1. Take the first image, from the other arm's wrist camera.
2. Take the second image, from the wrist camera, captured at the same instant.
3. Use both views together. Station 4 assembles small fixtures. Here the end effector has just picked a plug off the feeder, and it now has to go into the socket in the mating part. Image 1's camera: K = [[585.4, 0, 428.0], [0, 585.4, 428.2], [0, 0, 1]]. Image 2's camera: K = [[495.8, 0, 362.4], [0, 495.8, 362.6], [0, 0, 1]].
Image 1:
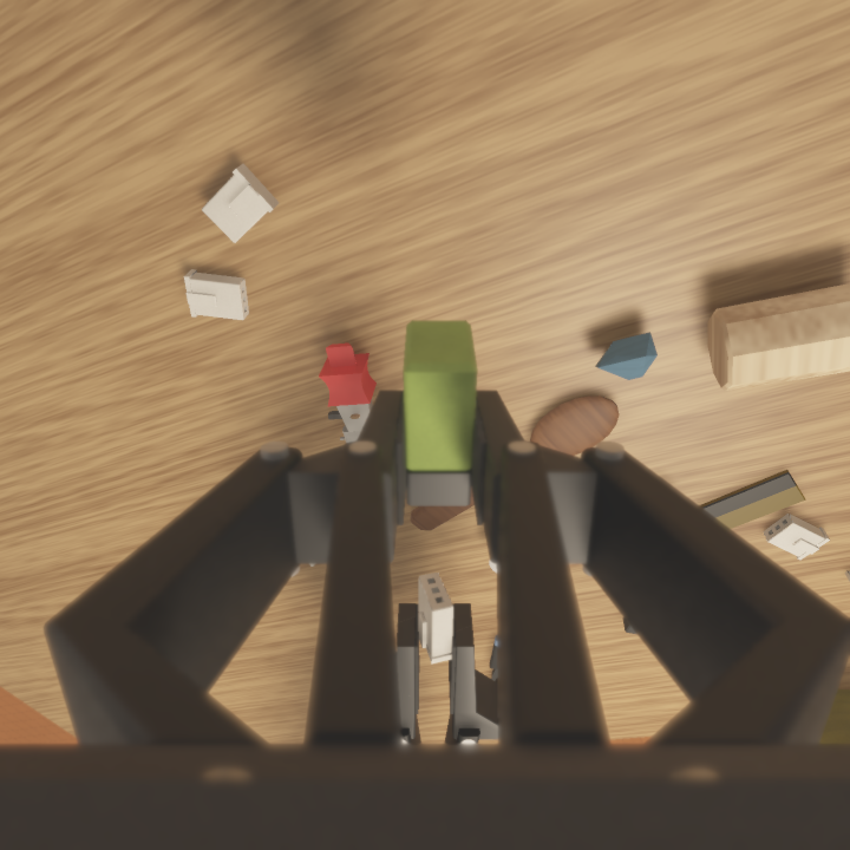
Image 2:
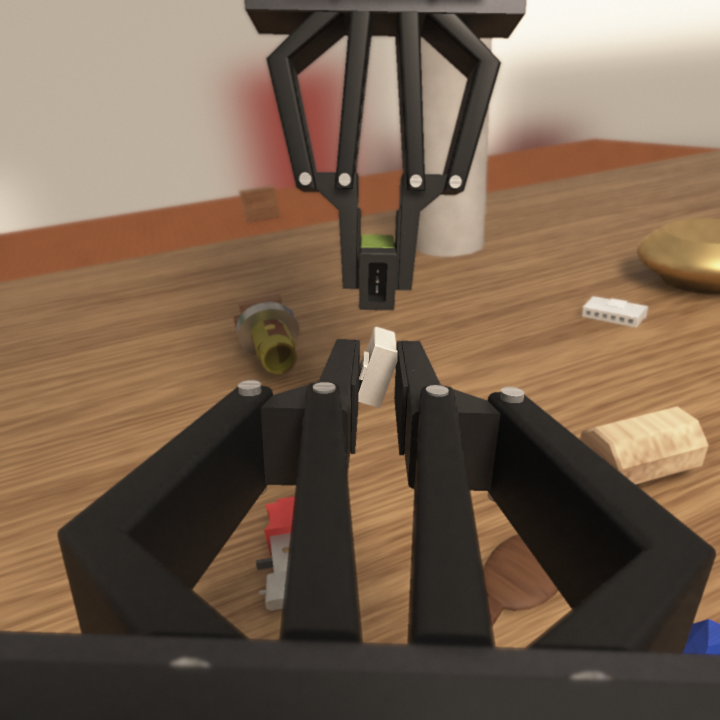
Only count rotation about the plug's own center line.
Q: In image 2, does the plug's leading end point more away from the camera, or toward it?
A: Away

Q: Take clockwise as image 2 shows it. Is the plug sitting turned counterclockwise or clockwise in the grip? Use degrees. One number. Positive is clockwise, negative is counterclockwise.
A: 17

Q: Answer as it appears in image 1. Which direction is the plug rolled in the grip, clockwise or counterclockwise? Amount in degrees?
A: Counterclockwise, 17°
